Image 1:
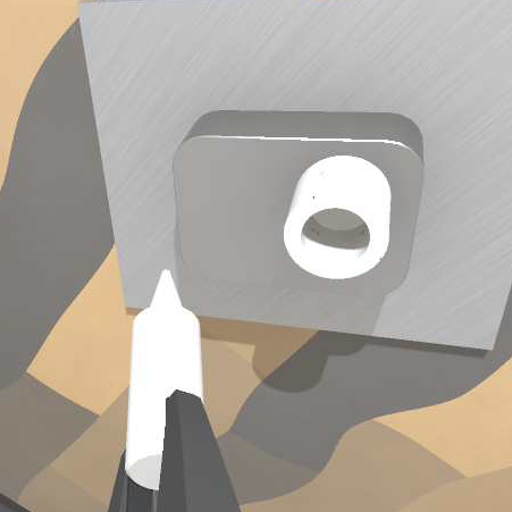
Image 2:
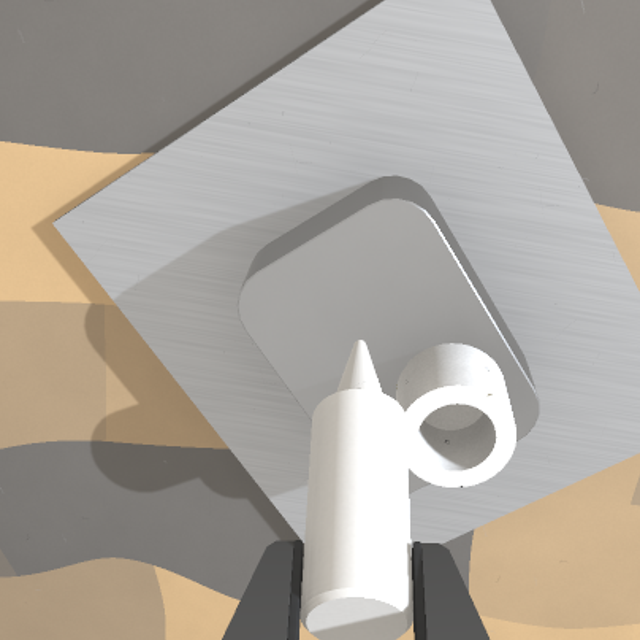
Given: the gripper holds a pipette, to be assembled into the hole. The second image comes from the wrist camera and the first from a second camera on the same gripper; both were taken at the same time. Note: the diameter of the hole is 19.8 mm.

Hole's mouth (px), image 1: (334, 237)
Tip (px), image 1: (166, 272)
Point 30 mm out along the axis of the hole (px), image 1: (324, 297)
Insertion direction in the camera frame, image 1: [0.31, -0.59, 0.74]
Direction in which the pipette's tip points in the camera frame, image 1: [0.02, -0.71, 0.71]
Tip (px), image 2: (359, 344)
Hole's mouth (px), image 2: (456, 438)
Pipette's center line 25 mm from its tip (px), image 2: (358, 435)
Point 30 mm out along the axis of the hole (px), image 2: (466, 508)
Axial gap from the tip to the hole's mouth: 26 mm
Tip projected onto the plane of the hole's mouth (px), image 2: (363, 297)
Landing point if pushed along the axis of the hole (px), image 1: (189, 227)
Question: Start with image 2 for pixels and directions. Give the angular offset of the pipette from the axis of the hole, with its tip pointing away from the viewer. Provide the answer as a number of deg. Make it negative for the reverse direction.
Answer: -18
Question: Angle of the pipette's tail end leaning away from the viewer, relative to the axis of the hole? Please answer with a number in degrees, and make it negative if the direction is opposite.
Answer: 18
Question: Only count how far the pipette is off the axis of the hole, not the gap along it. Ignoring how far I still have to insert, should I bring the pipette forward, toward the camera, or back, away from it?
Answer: I should bring it back.
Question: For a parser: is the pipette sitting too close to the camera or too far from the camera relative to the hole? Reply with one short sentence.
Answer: It is too close to the camera.
